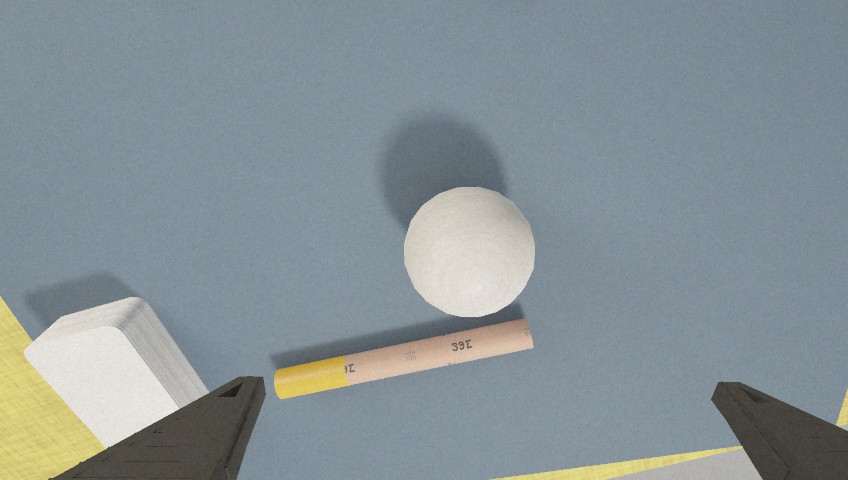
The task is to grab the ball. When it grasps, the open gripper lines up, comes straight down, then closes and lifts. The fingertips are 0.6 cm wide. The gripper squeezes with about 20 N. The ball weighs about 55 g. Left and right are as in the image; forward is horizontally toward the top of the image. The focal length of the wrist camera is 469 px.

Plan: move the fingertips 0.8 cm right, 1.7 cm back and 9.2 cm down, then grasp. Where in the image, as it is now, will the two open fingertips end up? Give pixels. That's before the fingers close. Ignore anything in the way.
[352, 255] and [600, 261]

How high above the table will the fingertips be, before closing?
3.3 cm

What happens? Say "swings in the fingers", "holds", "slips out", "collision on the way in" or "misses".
holds

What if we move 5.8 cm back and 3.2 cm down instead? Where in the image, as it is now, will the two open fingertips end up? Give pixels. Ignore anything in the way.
[316, 444] and [616, 446]

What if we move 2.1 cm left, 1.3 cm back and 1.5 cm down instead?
[211, 381] and [596, 386]

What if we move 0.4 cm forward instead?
[262, 372] and [719, 377]

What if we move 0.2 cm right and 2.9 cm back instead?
[291, 470] and [691, 472]
